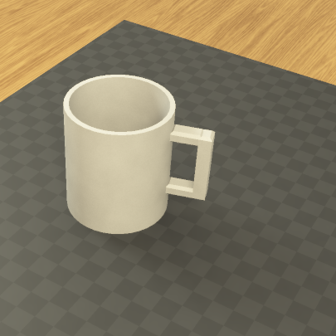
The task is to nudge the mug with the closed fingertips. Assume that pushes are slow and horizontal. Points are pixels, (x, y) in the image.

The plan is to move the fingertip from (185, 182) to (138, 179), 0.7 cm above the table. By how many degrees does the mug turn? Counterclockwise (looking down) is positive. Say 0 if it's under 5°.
25
